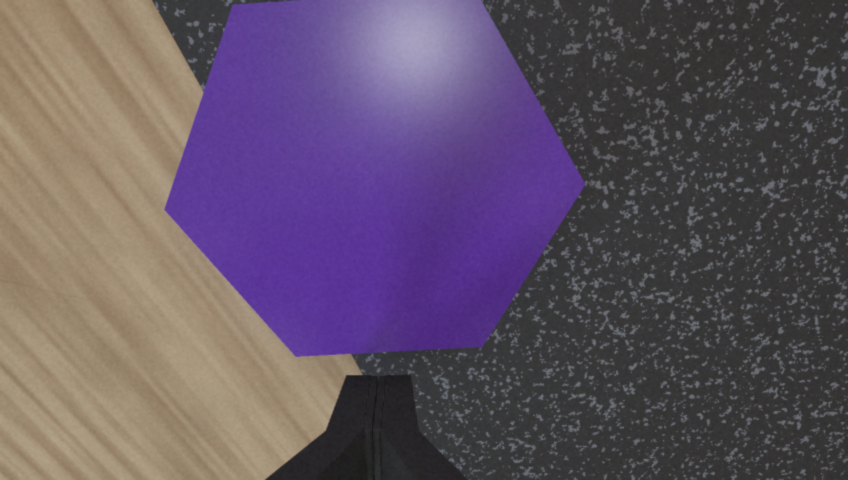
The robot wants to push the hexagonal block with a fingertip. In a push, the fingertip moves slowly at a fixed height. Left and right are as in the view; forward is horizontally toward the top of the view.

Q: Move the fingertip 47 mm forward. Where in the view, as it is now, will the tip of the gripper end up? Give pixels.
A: (375, 230)

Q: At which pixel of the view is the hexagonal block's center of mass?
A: (376, 184)

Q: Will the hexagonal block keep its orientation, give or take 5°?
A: Yes
